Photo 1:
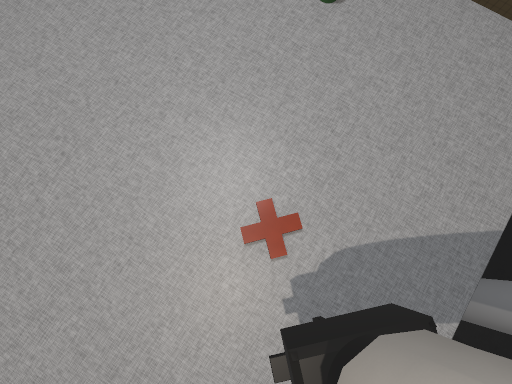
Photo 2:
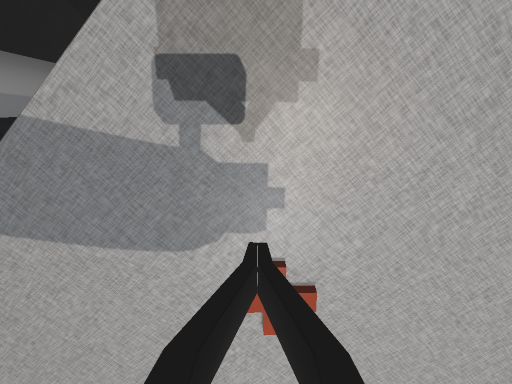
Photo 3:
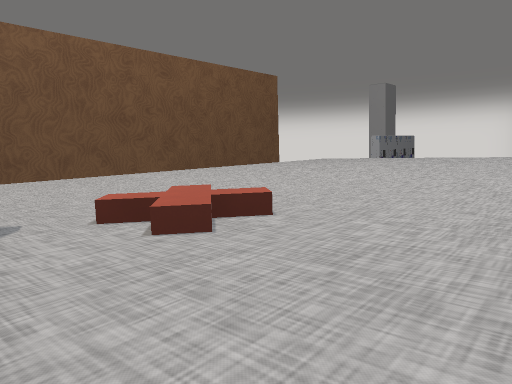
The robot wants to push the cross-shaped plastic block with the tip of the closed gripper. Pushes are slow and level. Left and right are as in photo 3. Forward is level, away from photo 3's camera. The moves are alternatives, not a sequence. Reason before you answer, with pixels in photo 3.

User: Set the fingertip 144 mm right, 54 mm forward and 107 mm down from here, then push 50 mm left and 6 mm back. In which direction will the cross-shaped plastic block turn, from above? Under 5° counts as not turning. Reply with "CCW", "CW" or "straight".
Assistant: Center of mass: [187, 204]
Path: [254, 197] to [163, 201]
Looking along the push, its line passes 24 mm right of the center of mass.
Pushing on the right turns it counterclockwise.
Answer: CCW

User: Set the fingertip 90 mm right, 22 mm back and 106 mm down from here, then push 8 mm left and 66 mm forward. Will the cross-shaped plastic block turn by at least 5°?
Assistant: Center of mass: [187, 204]
Path: [107, 228] to [140, 203]
Looking along the push, its line passes 27 mm left of the center of mass.
Pushing on the left turns it clockwise.
Answer: Yes.

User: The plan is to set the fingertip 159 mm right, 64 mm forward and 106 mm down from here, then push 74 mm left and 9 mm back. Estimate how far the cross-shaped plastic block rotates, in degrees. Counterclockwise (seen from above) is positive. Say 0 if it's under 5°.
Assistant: Center of mass: [187, 204]
Path: [279, 193] to [151, 199]
Looking along the push, its line passes 32 mm right of the center of mass.
Pushing on the right turns it counterclockwise.
Answer: 45

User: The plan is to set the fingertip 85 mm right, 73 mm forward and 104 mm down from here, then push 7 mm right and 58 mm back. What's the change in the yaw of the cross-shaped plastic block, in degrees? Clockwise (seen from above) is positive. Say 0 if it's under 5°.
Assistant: Center of mass: [187, 204]
Path: [158, 192] to [141, 206]
Looking along the push, its line passes 21 mm right of the center of mass.
Pushing on the right turns it counterclockwise.
Answer: -25
